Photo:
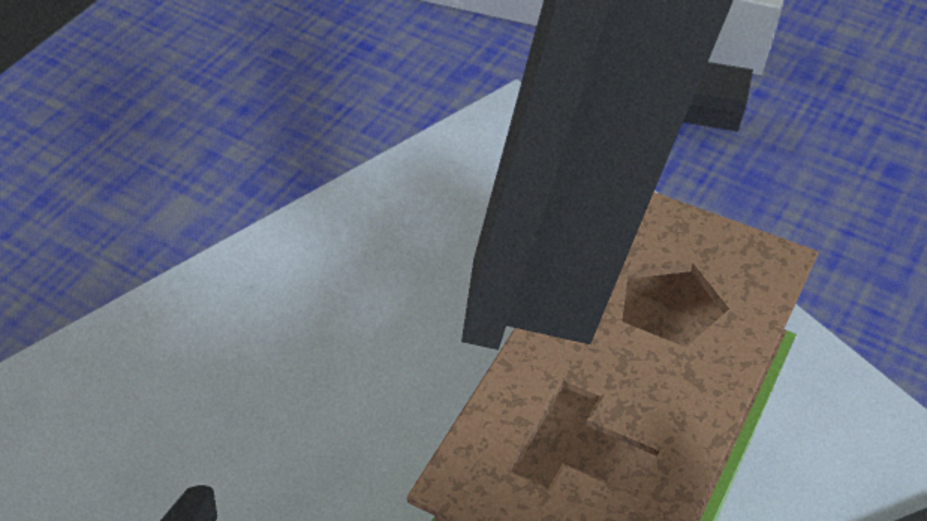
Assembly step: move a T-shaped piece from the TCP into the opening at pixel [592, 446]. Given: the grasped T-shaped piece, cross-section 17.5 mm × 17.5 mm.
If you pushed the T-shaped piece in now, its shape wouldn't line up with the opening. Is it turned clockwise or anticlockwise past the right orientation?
It's turned anticlockwise past it.
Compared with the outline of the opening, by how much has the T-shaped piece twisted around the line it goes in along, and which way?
Anticlockwise, 22.0°.
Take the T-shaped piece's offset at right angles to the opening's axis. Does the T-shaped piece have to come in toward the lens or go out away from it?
in
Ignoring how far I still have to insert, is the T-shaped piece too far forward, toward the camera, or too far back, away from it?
It's too far back.
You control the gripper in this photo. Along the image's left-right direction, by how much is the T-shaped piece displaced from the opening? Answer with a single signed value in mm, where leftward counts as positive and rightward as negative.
+11 mm
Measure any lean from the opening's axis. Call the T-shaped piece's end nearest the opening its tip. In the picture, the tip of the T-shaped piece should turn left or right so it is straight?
right
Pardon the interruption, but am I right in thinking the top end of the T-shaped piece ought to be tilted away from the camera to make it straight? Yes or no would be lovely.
No
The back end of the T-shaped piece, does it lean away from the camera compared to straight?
Yes
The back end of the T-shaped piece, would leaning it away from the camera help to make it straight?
No
